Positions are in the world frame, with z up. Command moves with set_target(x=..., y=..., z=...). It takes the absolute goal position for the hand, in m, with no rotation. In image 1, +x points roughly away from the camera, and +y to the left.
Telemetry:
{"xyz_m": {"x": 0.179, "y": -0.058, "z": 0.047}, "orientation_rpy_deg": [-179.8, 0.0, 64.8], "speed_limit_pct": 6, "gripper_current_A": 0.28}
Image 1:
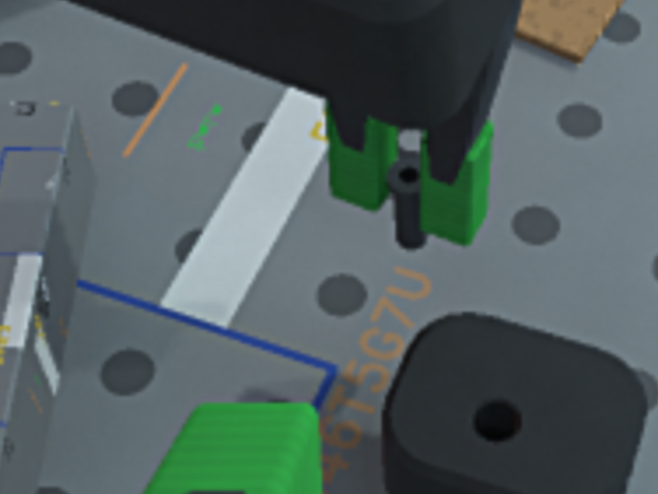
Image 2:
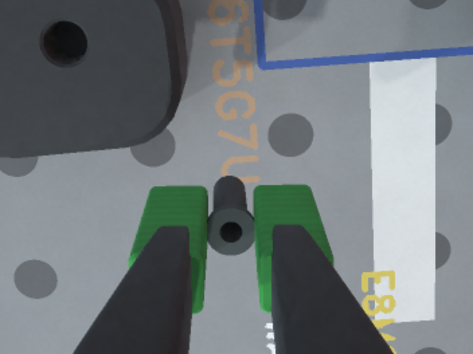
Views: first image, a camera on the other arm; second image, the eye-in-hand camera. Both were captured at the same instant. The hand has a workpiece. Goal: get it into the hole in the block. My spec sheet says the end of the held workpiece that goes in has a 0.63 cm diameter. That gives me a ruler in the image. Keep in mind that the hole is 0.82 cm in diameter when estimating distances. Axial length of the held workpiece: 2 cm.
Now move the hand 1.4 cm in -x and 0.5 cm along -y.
set_target(x=0.165, y=-0.063, z=0.047)
